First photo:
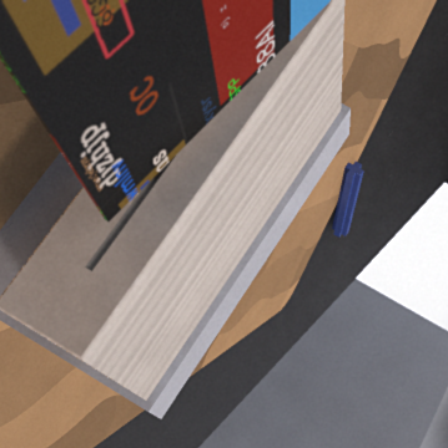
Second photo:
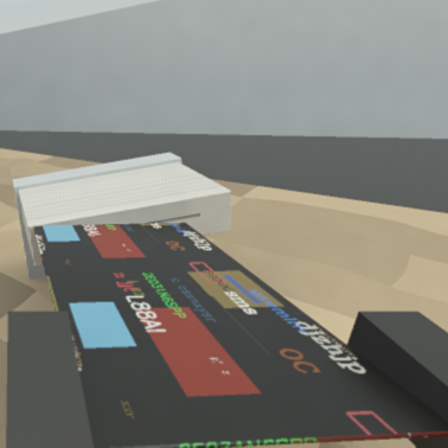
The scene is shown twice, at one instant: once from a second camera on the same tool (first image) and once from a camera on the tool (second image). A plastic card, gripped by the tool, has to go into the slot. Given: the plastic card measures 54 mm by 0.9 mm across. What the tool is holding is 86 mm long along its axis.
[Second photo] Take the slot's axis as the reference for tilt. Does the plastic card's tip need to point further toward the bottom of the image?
No

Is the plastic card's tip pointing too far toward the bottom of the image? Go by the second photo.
Yes

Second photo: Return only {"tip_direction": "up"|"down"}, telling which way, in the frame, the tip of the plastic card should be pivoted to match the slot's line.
{"tip_direction": "up"}

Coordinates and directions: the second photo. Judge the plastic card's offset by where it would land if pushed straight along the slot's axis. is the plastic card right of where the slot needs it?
no

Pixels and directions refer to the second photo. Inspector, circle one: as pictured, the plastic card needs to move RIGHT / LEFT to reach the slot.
Right

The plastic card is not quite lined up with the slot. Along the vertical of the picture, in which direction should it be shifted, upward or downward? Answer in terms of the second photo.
Downward

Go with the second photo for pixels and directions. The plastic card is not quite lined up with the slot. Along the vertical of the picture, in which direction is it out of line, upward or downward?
Upward

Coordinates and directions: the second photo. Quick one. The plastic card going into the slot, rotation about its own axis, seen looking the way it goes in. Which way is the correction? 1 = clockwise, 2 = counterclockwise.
2

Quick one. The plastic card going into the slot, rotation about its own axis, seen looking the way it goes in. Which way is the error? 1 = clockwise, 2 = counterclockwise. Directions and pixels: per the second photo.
1

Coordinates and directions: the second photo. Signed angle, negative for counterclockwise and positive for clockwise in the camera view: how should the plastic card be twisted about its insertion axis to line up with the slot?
-9°
